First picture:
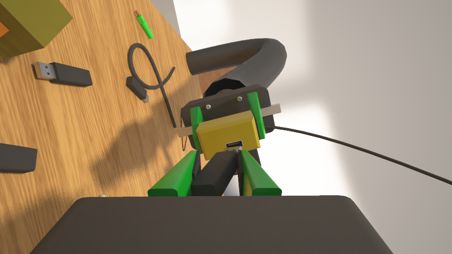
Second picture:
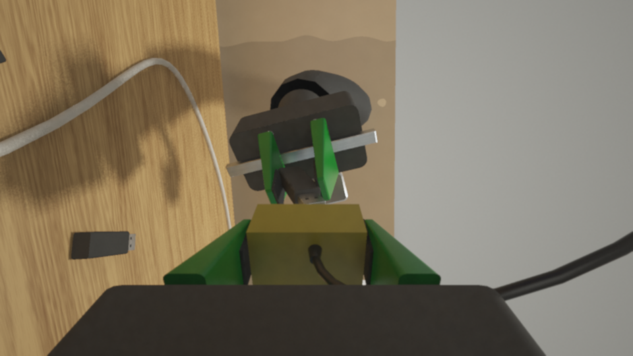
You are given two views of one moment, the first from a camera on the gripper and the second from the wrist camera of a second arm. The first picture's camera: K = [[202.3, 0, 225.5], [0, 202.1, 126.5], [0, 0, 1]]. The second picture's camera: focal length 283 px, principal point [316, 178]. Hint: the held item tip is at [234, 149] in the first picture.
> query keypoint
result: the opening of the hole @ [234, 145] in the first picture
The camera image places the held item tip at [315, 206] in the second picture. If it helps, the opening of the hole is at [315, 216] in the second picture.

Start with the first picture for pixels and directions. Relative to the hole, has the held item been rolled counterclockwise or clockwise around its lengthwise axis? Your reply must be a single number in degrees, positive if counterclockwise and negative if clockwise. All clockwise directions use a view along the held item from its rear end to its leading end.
2

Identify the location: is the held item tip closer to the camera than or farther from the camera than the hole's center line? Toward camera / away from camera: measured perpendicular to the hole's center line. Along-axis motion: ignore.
closer

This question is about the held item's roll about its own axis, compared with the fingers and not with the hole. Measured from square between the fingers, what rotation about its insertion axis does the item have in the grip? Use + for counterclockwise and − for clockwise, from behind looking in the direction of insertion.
17°

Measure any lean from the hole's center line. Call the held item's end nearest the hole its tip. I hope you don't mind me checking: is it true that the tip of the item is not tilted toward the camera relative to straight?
No

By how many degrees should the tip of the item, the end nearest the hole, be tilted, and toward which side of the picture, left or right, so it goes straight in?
21° to the left

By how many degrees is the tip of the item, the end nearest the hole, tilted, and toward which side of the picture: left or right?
21° to the right
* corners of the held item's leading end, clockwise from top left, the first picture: [225, 147], [241, 145], [242, 151], [227, 153]
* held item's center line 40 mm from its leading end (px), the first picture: [210, 182]
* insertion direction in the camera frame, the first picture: [0.00, -0.29, 0.96]
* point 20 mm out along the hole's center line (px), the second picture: [315, 197]
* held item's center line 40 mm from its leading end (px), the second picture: [293, 178]
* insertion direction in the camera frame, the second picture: [0.00, 0.40, -0.92]
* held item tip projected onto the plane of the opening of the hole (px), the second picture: [315, 222]
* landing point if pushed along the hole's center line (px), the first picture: [233, 141]
